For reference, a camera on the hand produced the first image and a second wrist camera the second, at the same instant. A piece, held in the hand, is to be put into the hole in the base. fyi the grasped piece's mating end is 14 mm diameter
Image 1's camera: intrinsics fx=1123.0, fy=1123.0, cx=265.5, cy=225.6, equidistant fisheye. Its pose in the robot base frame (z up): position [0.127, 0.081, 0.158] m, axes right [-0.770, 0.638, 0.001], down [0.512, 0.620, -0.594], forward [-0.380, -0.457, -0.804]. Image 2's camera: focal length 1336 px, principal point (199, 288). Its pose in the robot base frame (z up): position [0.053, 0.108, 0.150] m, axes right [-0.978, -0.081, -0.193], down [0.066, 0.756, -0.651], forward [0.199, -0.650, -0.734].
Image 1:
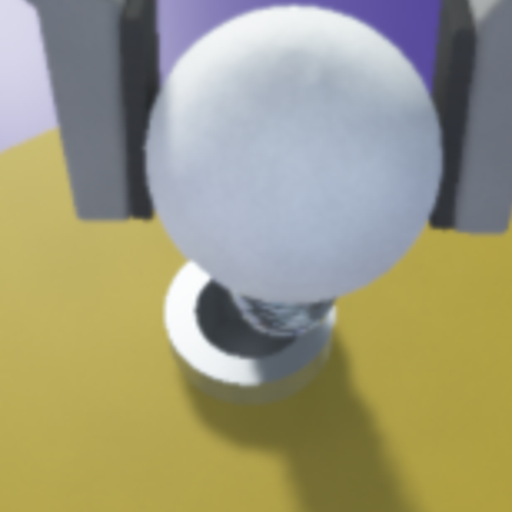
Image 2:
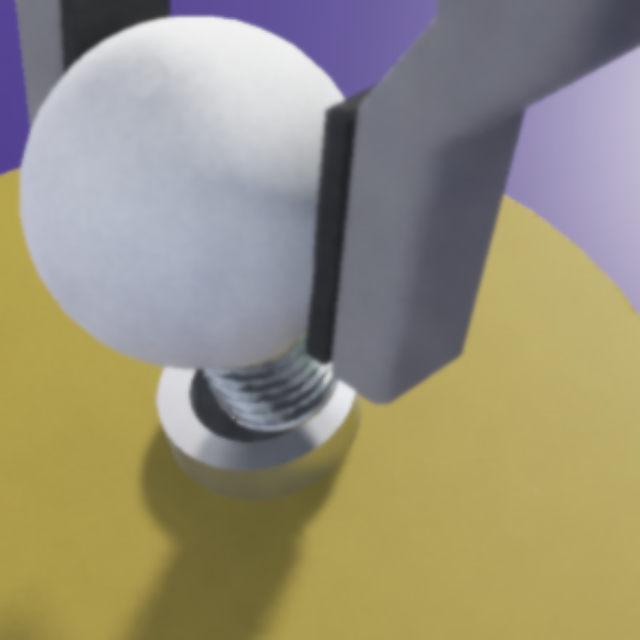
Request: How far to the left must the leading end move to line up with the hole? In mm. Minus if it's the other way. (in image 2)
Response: 2.7

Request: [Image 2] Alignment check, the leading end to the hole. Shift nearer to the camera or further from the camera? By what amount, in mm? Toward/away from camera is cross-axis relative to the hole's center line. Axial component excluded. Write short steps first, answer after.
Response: Image 2: leading end at (278, 377), hole at (255, 386)
Image 1: leading end at (284, 288), hole at (250, 309)
Let g be the gap along the axis, d the offset away from image 2's camera, and s the offset to the right in image 2
s ≈ 2.7 mm
In image 2 it looks 0.2 mm out along the axis: 0.62 g + 0.79 d - 0.01 s = 0.2
In image 1 it looks 4.5 mm across the axis (right is positive): -0.8 d + 0.61 s = 4.5
Solving: g = 4.9 mm, d = -3.6 mm
Answer: Further, 3.6 mm

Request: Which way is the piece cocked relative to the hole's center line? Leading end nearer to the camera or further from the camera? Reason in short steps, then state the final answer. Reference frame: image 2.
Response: If it were straight, the piece would be seen about 38° from end-on
It's seen about 33° from end-on
Its top leans 38 - 33 = 5° nearer to the camera, so its leading end points further from the camera
Answer: Further

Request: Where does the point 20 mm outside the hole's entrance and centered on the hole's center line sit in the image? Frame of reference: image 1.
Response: (248, 218)

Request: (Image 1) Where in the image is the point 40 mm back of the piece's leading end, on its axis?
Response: (297, 111)

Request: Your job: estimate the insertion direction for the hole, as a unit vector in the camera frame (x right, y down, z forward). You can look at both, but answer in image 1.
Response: [0.00, 0.59, 0.80]

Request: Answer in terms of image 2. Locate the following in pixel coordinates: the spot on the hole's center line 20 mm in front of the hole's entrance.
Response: (222, 266)

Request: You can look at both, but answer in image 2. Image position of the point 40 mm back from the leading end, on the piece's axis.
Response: (168, 135)

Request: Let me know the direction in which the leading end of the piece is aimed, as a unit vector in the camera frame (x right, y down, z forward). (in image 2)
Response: [0.27, 0.55, 0.79]

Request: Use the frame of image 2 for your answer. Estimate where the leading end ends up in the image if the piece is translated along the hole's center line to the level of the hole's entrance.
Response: (285, 404)

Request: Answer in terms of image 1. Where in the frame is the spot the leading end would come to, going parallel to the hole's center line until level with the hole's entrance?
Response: (284, 309)

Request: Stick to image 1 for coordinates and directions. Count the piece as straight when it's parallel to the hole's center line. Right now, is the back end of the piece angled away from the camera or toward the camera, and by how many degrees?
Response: Toward the camera, 8 degrees

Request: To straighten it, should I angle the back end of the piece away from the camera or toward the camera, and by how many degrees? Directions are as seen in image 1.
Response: Away from the camera, 8 degrees
